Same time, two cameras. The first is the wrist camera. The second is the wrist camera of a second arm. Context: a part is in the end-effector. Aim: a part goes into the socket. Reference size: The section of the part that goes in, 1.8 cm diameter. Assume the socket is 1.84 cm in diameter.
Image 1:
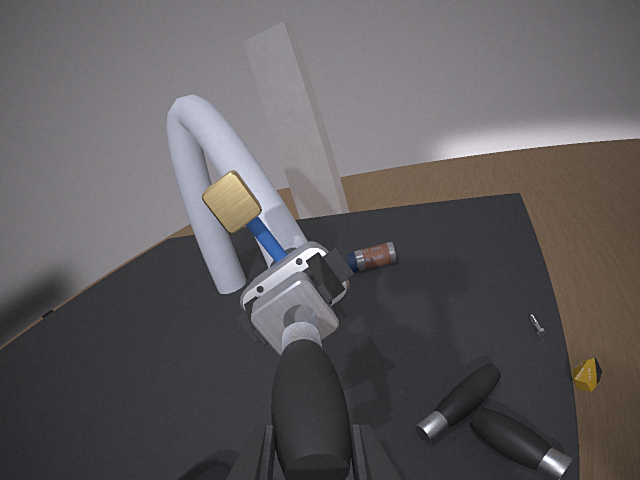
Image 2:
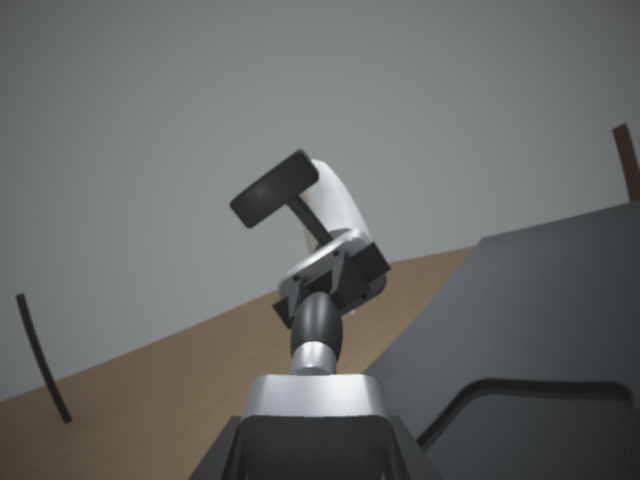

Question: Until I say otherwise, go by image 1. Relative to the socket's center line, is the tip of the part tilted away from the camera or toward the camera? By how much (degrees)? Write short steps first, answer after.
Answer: If it were straight, the part would be seen about 27° from end-on
It's seen about 29° from end-on
Its rear end leans 29 - 27 = 2° away from the camera, so its tip points toward the camera
=> toward, 2°
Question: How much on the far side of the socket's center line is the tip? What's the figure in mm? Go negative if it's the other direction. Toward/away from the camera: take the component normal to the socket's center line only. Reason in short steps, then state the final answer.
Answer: Image 1: tip at (300, 337), socket at (300, 320)
Image 2: tip at (311, 385), socket at (305, 419)
Let g be the gap along the axis, d the offset away from image 1's camera, and s the offset to the right in image 1
s ≈ -1.8 mm
In image 1 it looks 8.1 mm out along the axis: 0.41 g + 0.91 d + 0.01 s = 8.1
In image 2 it looks 12.7 mm out along the axis: 0.67 g - 0.66 d - 0.33 s = 12.7
Solving: g = 18.6 mm, d = 0.5 mm
=> 0.5
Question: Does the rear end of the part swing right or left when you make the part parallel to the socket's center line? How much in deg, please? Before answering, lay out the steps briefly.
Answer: Tip at (300, 337)
50 mm back along its center line: (308, 405)
If it were straight, that would be at (315, 401)
The difference has a component of 7.2 px left
At about 2.98 px/mm, that's 7.2 / 2.98 = 2.4 mm
Its rear end leans asin(2.4 / 50) = 3° that way, so its tip points right
=> right, 3°
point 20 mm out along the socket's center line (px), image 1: (304, 337)
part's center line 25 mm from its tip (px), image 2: (315, 352)
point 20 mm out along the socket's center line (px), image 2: (306, 384)
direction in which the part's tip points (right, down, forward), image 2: [-0.05, 0.17, -0.98]
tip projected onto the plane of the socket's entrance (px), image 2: (311, 419)
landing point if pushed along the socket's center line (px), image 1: (297, 322)
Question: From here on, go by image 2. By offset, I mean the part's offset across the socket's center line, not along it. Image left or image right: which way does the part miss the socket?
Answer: Image right
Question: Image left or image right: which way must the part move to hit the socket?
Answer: Image left
